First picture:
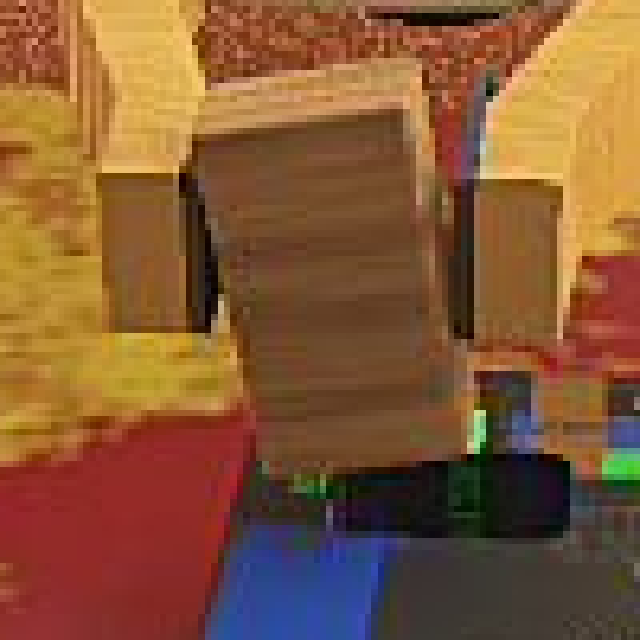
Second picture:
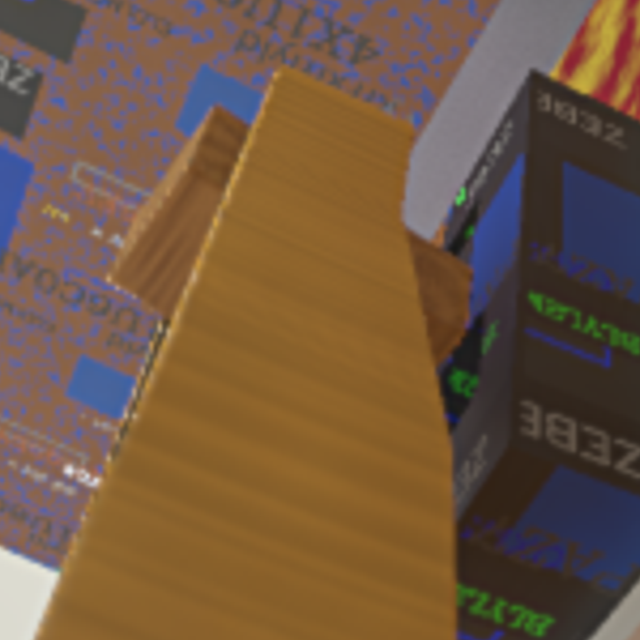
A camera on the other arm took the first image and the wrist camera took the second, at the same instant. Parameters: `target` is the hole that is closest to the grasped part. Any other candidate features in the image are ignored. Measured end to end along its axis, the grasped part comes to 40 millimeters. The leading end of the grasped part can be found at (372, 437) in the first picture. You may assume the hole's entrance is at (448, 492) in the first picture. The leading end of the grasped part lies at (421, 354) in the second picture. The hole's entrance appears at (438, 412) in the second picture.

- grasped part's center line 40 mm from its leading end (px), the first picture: (304, 97)
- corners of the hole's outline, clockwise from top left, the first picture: (336, 446), (573, 453), (568, 541), (317, 532)
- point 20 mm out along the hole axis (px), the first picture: (449, 329)
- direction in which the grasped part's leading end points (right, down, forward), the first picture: [0.20, 0.86, 0.47]
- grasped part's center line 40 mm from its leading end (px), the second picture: (162, 192)
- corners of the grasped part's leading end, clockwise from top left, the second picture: (475, 264), (468, 336), (368, 444), (381, 370)
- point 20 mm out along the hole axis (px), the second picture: (303, 355)
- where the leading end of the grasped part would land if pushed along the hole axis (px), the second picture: (465, 372)
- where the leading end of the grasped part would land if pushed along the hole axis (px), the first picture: (373, 487)

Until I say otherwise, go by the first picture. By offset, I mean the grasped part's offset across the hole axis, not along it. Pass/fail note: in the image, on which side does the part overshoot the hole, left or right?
Left

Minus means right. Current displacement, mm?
8 mm

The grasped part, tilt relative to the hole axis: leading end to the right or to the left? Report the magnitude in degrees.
right, 9.5°

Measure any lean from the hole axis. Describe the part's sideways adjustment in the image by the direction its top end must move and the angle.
Right, 9.5°
